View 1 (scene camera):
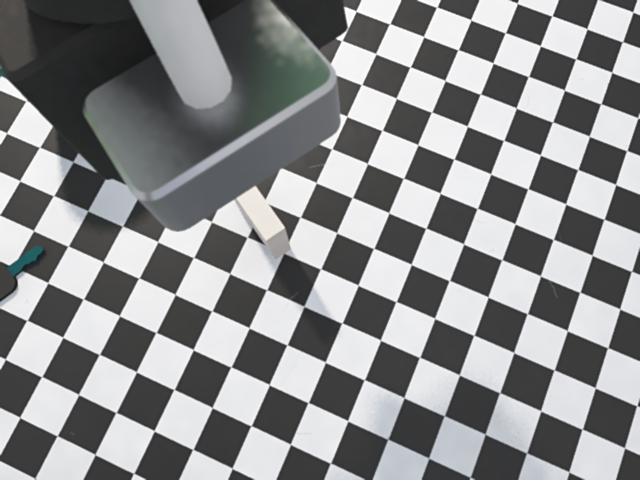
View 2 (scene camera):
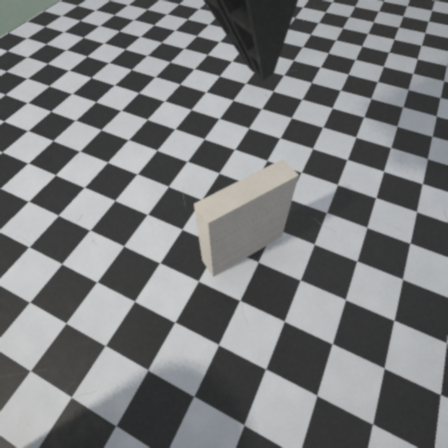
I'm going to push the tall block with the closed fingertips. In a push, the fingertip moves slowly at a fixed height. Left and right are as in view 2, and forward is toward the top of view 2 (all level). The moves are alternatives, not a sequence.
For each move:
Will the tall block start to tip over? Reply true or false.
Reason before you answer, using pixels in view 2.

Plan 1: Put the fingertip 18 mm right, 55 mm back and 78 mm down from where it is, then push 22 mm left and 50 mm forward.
Center of mass: (245, 222)
Path: (291, 294) to (242, 208)
The push is 38 mm up, and the edge of the base is 7 mm past the center of mass.
Tipping takes table friction over about 0.2, and most tables have more.
Answer: true

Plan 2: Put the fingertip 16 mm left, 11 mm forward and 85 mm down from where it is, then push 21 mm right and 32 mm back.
Center of mass: (245, 222)
Path: (221, 192) to (258, 239)
The push is 31 mm up, and the edge of the base is 7 mm past the center of mass.
Tipping takes table friction over about 0.2, and most tables have more.
Answer: true
